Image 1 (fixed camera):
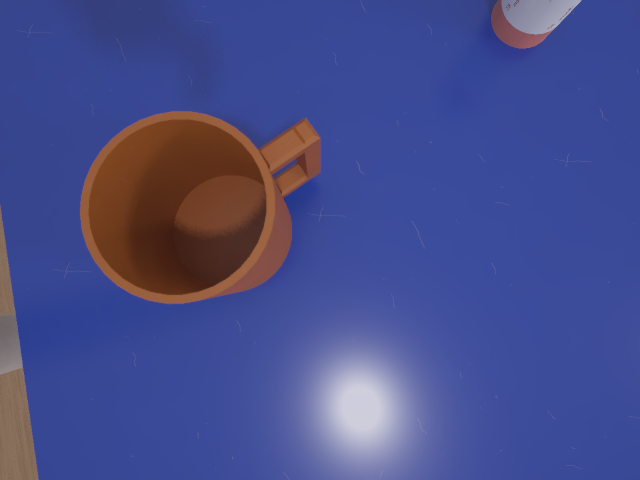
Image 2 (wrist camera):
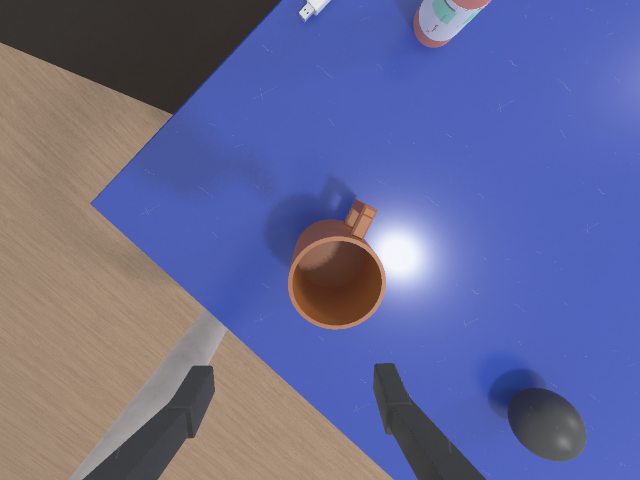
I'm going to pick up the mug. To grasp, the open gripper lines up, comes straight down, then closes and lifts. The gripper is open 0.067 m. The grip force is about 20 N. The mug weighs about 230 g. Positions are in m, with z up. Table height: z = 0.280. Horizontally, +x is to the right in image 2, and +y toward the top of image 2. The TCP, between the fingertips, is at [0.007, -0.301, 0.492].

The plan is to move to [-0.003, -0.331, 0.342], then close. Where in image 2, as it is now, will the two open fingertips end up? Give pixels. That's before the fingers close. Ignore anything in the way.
[256, 299] and [329, 298]

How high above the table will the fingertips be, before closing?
0.062 m

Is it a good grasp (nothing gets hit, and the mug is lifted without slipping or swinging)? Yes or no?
Yes

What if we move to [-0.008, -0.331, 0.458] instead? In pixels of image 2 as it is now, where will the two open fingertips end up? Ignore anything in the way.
[209, 386] and [331, 385]

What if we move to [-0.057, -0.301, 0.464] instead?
[103, 344] and [237, 343]

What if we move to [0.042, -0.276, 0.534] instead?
[290, 399] and [536, 395]

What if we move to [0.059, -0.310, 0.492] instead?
[337, 394] and [491, 392]
